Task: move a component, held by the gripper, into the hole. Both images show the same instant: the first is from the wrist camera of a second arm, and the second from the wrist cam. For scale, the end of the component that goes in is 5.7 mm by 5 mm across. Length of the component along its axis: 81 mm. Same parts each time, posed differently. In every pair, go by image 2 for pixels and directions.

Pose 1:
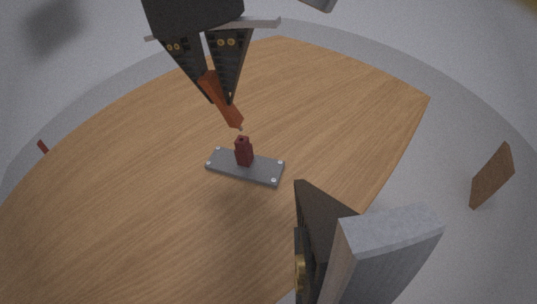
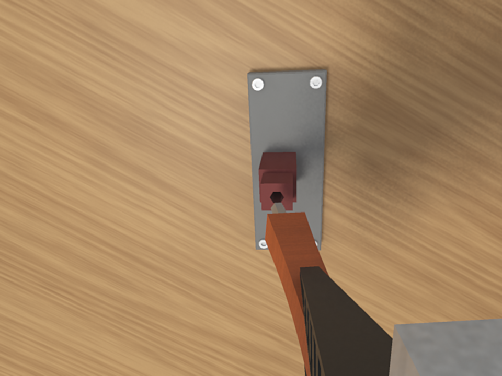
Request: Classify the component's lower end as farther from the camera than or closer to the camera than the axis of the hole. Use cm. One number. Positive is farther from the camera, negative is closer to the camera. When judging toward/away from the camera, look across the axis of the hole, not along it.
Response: -0.32
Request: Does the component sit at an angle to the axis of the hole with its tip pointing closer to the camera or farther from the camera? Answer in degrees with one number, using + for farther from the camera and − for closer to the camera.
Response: -8.6
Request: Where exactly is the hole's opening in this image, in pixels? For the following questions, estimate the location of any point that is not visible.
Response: x=276, y=197

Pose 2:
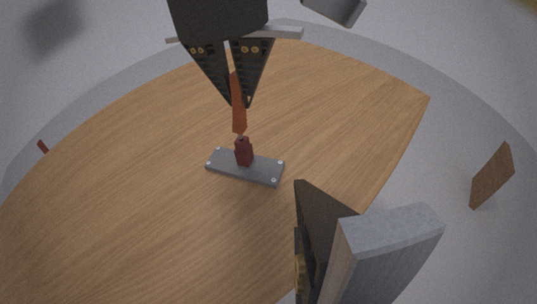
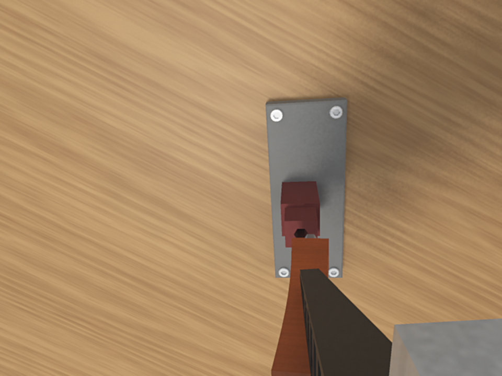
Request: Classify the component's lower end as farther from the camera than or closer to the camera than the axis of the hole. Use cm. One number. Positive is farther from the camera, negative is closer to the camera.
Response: -0.12
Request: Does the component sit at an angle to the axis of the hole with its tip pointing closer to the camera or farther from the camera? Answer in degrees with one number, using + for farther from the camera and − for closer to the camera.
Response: 5.9
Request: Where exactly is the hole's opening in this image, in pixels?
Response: x=301, y=234

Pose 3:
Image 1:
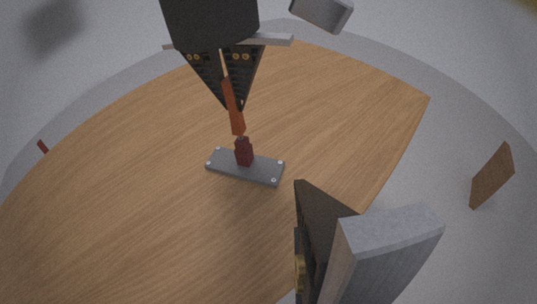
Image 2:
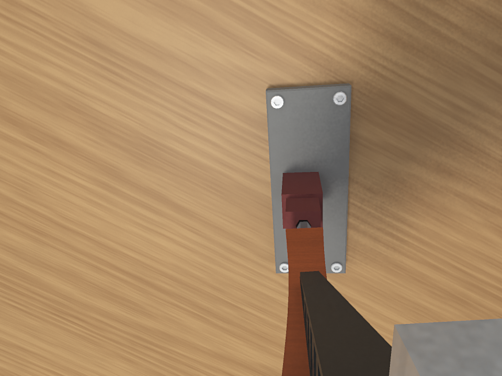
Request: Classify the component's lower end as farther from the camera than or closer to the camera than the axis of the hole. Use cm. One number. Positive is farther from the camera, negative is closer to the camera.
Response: 0.03
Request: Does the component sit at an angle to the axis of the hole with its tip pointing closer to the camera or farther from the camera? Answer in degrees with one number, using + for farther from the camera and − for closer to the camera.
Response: 0.0
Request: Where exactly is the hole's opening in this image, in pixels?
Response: x=303, y=225

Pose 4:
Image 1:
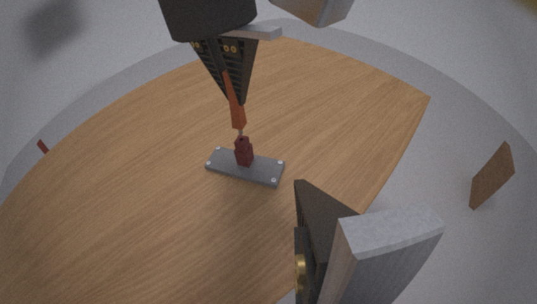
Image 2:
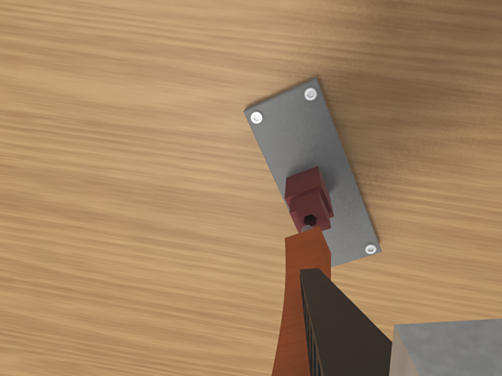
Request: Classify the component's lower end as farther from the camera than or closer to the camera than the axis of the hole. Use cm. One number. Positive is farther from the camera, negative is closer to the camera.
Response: 0.01
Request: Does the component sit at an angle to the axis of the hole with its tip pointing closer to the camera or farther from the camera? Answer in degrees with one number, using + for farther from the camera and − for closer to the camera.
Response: 0.8
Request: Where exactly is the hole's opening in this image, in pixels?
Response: x=310, y=220

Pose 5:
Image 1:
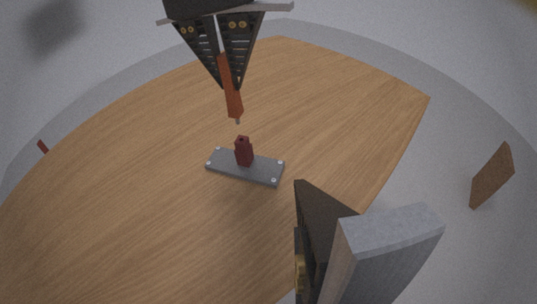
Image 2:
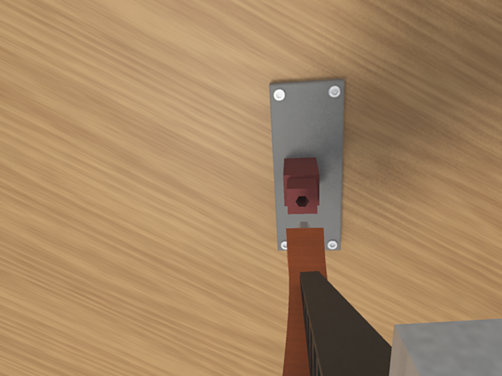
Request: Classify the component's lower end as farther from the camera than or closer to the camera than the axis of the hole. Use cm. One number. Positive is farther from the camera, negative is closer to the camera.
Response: 0.00
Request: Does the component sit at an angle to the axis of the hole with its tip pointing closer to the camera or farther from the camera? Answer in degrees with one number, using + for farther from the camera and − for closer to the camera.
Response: 0.0
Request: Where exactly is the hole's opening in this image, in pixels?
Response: x=302, y=201

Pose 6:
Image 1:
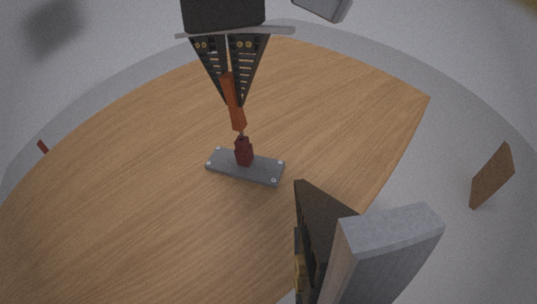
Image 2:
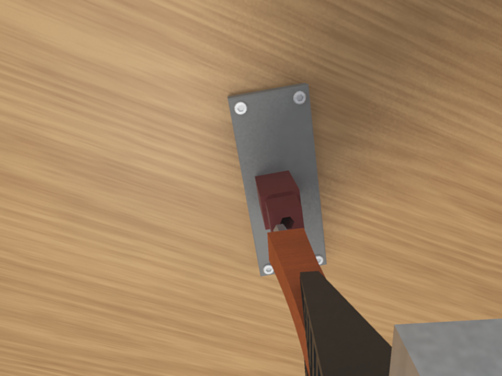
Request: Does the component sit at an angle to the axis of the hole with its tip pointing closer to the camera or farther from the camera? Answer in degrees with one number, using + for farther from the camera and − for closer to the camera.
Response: -1.2
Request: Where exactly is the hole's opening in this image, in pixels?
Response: x=287, y=223
